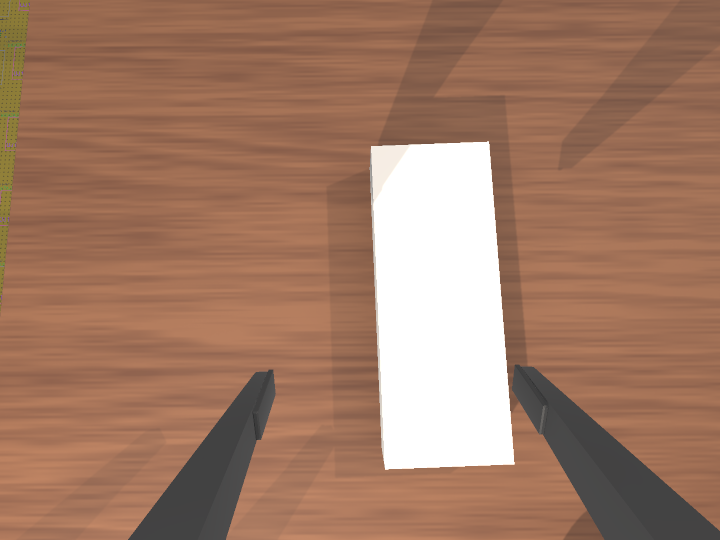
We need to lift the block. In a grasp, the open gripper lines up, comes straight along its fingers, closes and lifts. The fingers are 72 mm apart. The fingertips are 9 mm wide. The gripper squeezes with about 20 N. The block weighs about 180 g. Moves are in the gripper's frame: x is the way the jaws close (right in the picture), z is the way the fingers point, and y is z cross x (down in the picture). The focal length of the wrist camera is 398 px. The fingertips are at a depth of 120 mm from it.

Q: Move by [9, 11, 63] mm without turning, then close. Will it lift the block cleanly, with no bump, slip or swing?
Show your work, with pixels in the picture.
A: Open fingertips: [323, 321] and [479, 318]
Their height above the table: 15 mm
Way in: a finger hits the block at [491, 342].
Answer: No.
